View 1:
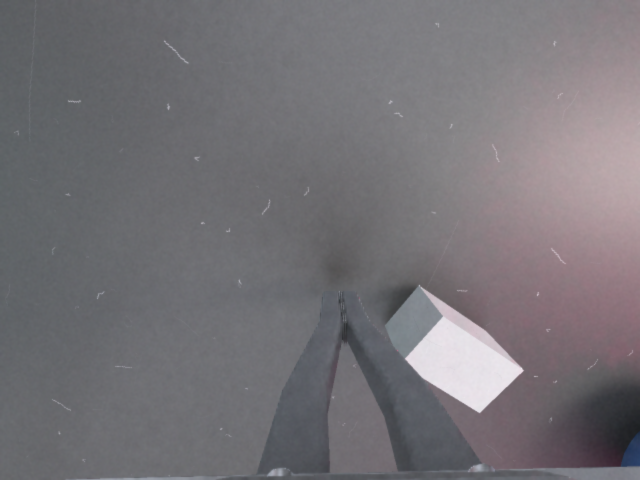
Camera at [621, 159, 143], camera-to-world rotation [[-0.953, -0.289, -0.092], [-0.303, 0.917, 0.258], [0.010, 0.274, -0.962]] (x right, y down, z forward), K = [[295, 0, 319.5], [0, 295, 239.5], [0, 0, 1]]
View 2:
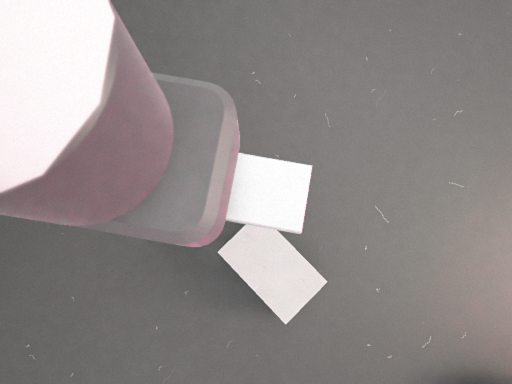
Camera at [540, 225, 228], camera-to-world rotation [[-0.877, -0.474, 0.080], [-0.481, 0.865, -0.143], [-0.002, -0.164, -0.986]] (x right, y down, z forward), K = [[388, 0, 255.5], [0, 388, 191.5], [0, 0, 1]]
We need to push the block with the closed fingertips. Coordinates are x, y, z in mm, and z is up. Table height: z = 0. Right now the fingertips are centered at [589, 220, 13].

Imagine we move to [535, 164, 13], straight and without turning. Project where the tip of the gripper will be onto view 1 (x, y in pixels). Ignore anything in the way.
[491, 227]

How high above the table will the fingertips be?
13 mm

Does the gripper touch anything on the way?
No.
